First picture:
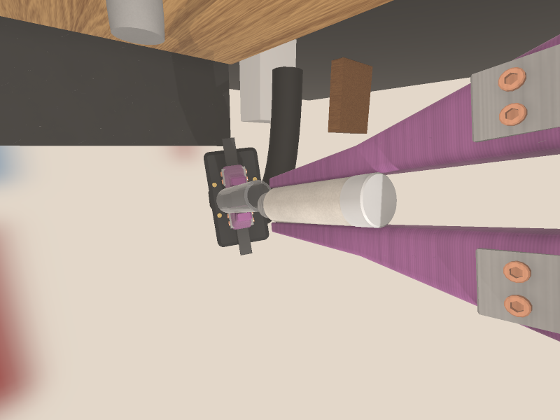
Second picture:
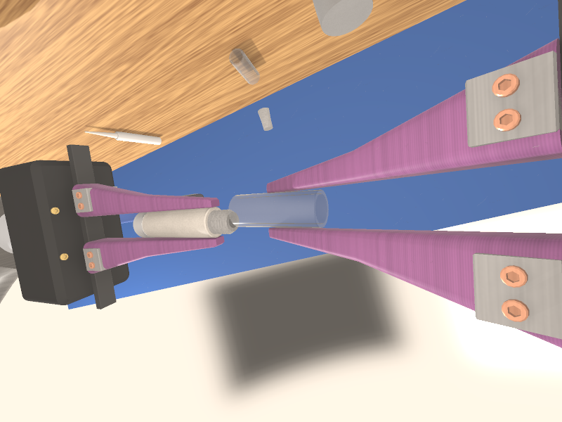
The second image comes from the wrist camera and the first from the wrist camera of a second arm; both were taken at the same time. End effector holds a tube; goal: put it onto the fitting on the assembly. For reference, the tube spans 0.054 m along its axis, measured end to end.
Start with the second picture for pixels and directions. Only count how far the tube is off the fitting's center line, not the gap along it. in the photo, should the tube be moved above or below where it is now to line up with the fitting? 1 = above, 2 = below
2
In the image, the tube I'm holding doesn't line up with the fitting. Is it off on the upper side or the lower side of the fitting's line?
upper
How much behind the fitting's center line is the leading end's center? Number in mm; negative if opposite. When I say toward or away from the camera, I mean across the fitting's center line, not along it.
+2.0
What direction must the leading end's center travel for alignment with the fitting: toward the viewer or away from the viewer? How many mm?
2.0 mm toward
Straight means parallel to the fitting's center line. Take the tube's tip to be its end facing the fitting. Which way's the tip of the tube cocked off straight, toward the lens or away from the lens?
Away
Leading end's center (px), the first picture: x=259, y=195
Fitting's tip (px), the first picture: x=266, y=205
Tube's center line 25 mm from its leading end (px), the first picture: x=243, y=198
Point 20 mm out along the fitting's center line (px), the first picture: x=251, y=206
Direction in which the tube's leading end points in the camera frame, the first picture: [0.51, -0.02, -0.86]
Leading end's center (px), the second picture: x=238, y=210
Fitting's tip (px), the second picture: x=233, y=221
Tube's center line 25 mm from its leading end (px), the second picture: x=273, y=209
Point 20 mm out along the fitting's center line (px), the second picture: x=260, y=220
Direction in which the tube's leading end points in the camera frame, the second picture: [-0.86, 0.02, 0.50]
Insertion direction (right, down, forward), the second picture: [-0.88, 0.04, 0.48]
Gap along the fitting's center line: 3.2 mm
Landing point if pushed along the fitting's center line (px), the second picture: x=234, y=211
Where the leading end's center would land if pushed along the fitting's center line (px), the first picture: x=261, y=195
